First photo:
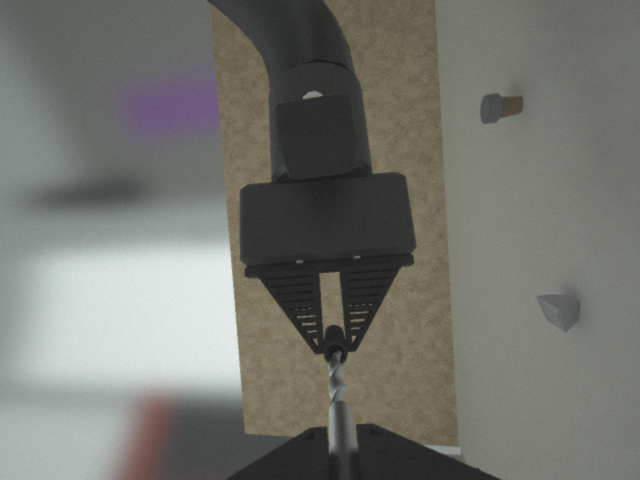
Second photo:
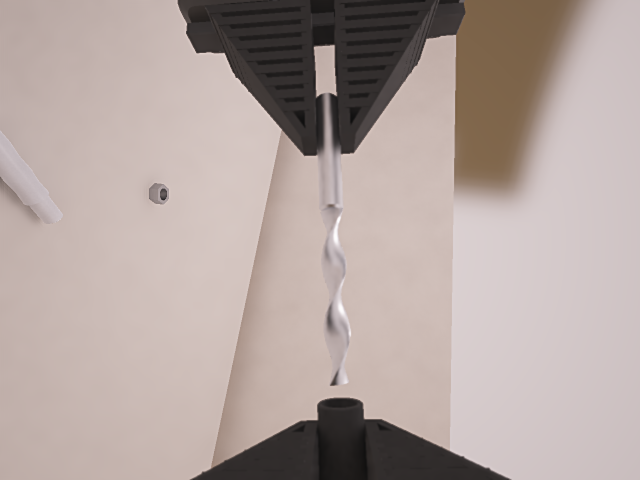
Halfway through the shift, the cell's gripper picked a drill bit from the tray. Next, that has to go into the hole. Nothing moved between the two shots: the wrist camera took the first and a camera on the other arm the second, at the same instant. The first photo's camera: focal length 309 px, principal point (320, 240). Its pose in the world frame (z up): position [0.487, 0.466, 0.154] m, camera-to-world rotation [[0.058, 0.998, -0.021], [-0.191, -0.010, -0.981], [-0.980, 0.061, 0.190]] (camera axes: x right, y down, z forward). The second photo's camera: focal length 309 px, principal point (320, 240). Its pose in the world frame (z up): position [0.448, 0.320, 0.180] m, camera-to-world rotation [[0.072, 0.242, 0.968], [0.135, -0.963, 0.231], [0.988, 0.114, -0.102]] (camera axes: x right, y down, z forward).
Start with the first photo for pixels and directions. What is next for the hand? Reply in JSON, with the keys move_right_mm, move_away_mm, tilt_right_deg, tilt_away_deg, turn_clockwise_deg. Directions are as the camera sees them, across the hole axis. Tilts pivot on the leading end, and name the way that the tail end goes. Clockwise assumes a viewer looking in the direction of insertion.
{"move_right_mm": 0.0, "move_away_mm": 0.0, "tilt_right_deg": 0, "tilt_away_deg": 0, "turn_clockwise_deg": 0}
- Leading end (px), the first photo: (336, 357)
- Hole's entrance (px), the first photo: (335, 354)
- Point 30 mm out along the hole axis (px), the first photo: (337, 376)
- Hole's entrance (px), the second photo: (340, 402)
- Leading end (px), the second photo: (339, 383)
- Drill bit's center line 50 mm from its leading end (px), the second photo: (332, 221)
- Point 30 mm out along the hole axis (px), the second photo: (335, 298)
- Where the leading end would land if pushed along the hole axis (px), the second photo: (340, 402)
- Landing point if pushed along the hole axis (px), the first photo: (335, 354)
